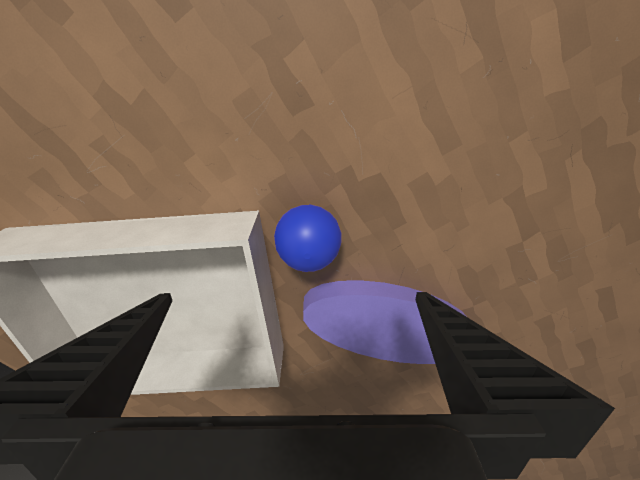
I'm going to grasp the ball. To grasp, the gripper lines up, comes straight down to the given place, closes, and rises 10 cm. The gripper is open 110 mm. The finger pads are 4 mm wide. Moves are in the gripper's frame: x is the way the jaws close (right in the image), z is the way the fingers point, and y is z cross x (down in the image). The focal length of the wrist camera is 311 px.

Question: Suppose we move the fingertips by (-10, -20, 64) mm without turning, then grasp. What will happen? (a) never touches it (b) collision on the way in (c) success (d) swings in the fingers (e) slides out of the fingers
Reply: a

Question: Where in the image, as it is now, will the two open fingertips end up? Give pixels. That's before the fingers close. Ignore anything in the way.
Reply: (188, 199) and (374, 199)

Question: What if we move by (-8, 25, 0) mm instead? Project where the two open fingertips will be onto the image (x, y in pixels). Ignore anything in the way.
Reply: (168, 337) and (392, 336)

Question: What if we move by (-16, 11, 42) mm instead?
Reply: (177, 264) and (365, 263)
